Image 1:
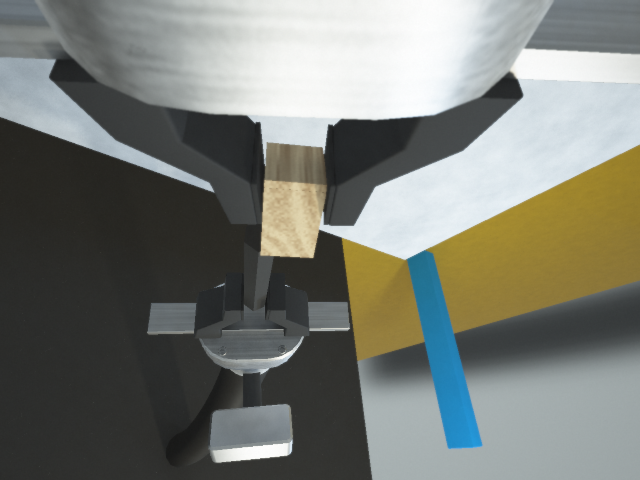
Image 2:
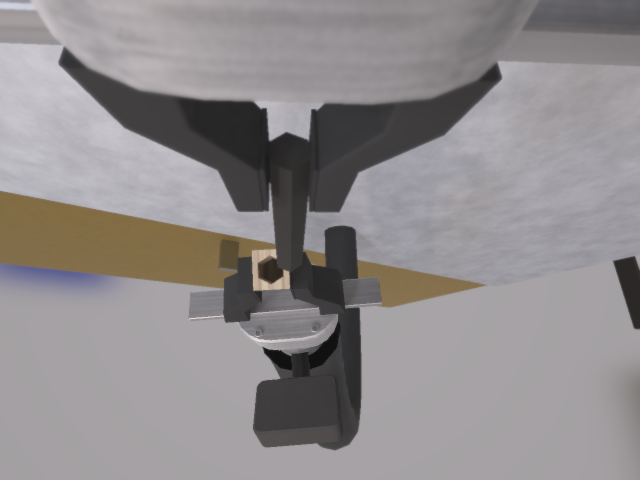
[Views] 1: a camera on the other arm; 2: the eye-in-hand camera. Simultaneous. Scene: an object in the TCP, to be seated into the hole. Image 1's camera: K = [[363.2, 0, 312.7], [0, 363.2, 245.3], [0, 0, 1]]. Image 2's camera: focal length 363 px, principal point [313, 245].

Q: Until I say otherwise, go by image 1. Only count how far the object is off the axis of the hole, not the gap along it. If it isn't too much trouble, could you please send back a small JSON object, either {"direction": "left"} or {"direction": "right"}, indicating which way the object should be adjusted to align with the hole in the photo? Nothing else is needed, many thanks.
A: {"direction": "right"}

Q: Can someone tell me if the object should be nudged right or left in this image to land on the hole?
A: It should be nudged right.

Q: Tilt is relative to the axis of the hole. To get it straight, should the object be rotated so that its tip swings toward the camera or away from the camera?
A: Away from the camera

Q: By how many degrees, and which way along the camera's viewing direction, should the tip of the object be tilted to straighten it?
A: 18° away from the camera

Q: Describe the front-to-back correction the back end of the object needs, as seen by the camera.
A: Leaning toward the camera

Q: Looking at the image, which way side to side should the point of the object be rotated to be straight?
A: Left

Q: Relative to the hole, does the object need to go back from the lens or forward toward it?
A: Forward toward the lens, 3.5 mm.

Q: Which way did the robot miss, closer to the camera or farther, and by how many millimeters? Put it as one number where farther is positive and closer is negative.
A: +3.5 mm
